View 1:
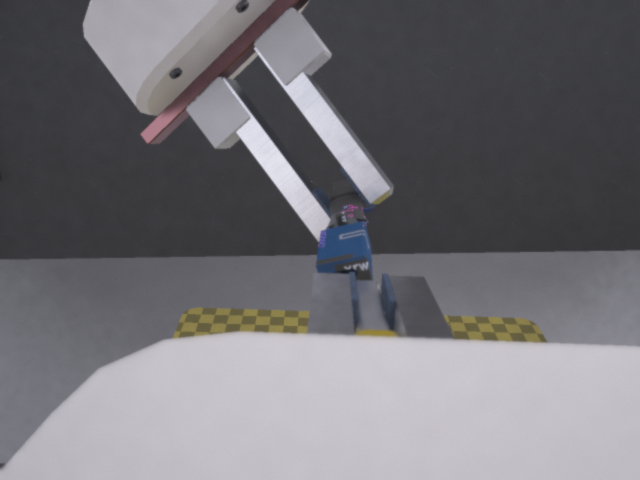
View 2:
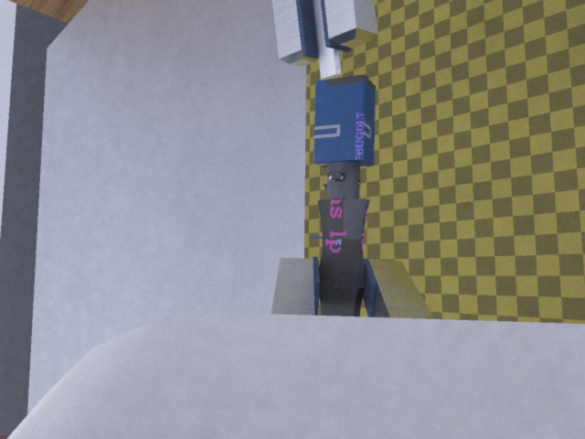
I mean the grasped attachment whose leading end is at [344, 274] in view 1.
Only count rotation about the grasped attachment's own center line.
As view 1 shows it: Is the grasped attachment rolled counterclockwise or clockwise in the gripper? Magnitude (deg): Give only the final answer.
Clockwise, 25.2 degrees
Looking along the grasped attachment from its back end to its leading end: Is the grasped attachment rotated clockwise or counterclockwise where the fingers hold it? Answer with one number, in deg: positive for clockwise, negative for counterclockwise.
-25.2
